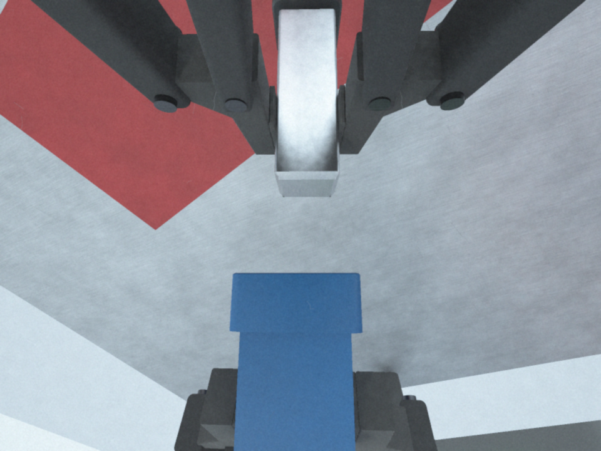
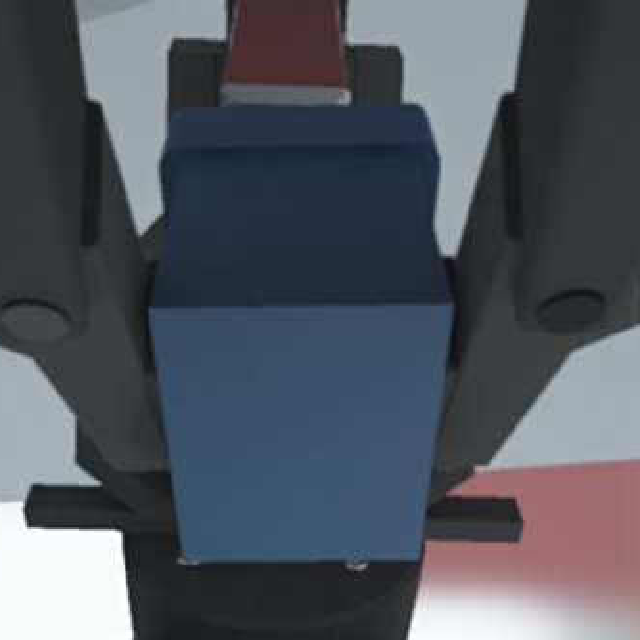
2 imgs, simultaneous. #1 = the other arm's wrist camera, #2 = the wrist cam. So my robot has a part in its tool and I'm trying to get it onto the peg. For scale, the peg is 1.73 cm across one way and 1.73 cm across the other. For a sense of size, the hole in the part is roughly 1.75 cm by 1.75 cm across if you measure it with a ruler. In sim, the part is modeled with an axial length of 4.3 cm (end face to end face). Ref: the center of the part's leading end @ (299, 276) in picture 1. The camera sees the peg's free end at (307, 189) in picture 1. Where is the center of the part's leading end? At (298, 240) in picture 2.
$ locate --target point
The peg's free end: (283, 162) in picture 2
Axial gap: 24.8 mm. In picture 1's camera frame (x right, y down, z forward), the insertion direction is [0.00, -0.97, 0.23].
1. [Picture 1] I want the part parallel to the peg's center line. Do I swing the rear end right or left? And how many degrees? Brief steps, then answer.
Leading end at (299, 276)
30 mm back along its center line: (298, 401)
If it were straight, that would be at (298, 401)
The difference has a component of 0.0 px right
At about 4.11 px/mm, that's 0.0 / 4.11 = 0.0 mm
Its rear end leans asin(0.0 / 30) = 0° that way
So: 0°

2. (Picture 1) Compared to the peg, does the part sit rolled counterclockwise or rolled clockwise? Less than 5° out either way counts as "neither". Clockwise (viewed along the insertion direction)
neither

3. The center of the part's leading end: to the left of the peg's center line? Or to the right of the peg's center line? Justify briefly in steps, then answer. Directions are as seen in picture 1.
Leading end at (299, 276), peg at (307, 189)
Gap along the axis ≈ 24.8 mm
Pushed straight on, it lands at (299, 188)
Its miss has a component of 7.1 px left
Scale that way ≈ 3.47 px/mm
Offset = 7.1 / 3.47 = 2.0 mm
So: left
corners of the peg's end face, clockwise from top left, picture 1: (278, 178), (335, 178), (331, 197), (283, 197)
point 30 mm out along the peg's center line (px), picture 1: (307, 296)
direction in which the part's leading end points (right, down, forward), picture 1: [0.00, -0.97, 0.23]
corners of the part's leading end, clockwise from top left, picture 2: (166, 106), (431, 101), (406, 350), (192, 353)
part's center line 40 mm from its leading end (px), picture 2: (300, 429)
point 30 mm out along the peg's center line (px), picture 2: (281, 258)
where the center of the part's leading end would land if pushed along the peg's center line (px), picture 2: (298, 163)
